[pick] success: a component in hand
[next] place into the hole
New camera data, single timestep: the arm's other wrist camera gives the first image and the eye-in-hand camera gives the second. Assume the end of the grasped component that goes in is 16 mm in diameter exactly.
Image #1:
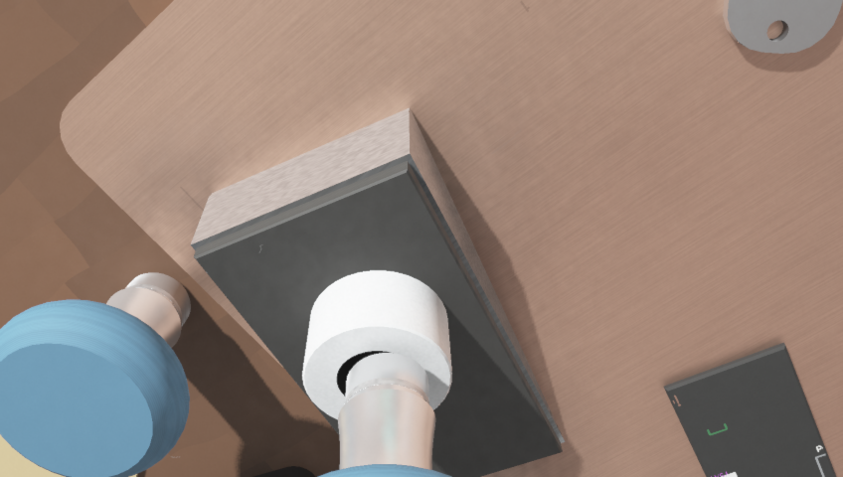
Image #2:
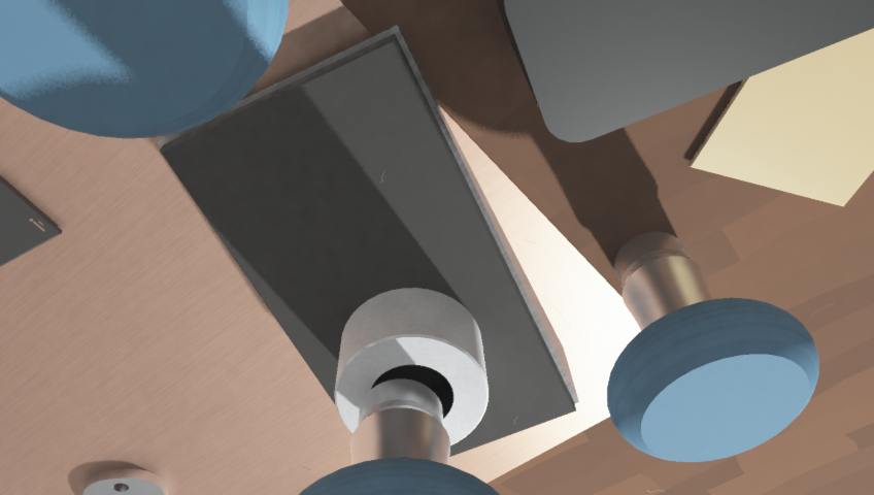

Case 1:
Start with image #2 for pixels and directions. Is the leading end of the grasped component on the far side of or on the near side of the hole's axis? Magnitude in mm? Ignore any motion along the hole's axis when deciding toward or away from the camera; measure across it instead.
1.8 mm to the far side
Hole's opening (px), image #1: (377, 380)
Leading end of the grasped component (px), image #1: (387, 379)
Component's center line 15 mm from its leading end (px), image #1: (386, 443)
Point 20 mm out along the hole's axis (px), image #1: (374, 463)
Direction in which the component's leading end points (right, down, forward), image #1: [-0.02, -0.61, 0.79]
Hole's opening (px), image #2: (411, 398)
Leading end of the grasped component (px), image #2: (401, 410)
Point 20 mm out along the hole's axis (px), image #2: (411, 475)
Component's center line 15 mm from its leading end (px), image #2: (400, 466)
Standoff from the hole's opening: 1.5 mm
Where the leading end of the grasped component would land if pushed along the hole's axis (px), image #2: (401, 405)
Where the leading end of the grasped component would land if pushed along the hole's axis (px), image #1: (387, 374)
